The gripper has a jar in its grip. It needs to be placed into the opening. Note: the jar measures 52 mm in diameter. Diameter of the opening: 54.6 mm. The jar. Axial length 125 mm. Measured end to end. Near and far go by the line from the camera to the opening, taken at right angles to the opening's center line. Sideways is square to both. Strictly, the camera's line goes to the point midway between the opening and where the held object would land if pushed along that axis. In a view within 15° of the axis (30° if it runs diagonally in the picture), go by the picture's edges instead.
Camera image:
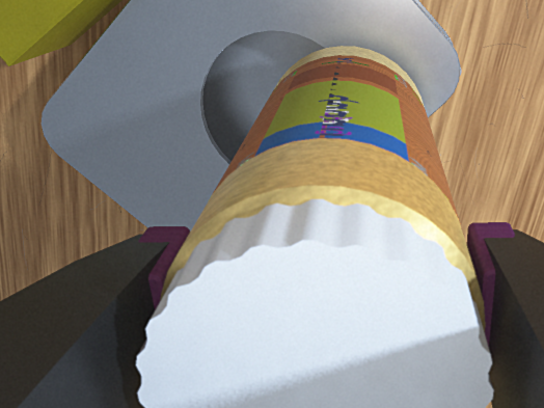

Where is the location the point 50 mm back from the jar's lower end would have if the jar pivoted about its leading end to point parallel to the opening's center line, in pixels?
(331,184)
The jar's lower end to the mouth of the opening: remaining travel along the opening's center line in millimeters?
7.5 mm
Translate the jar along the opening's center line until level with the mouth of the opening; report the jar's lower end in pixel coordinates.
(348,118)
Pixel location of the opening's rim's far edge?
(251,178)
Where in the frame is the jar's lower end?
(347,125)
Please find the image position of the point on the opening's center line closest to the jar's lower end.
(276,119)
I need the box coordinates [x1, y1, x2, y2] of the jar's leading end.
[274, 51, 419, 191]
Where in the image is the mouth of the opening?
(280,113)
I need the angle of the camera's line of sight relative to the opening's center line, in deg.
19.6 deg
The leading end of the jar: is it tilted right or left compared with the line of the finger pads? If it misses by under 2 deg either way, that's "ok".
ok
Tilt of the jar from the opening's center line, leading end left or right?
Left
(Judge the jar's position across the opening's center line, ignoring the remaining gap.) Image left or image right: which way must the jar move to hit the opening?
Image left
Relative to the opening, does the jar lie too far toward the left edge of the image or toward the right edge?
It lies too far toward the right edge.
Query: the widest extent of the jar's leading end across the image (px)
145 px
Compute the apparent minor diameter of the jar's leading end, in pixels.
139 px
